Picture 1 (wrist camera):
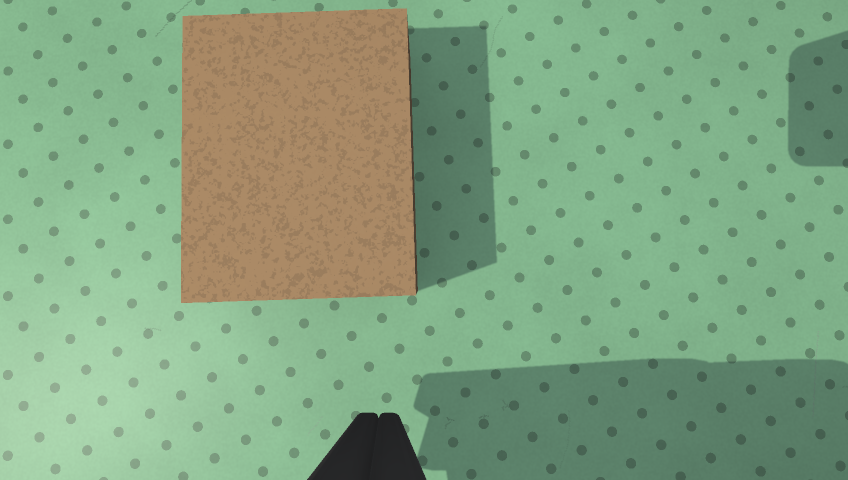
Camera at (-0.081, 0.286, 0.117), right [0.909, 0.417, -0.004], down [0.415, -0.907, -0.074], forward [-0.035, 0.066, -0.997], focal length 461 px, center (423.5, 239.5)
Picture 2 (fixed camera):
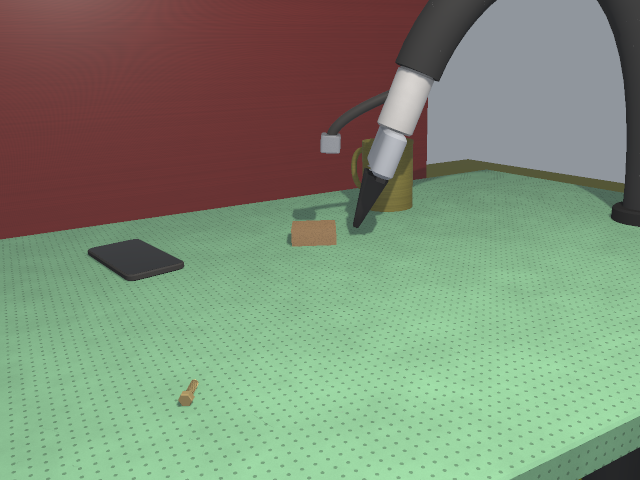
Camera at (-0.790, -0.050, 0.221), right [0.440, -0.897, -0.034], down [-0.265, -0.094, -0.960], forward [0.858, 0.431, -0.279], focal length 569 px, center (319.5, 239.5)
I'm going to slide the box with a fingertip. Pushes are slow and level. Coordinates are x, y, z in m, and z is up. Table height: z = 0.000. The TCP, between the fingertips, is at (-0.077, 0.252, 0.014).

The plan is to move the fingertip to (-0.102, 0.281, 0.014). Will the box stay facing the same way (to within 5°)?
Yes

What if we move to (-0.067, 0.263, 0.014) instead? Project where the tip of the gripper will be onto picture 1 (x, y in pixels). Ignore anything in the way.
(442, 396)
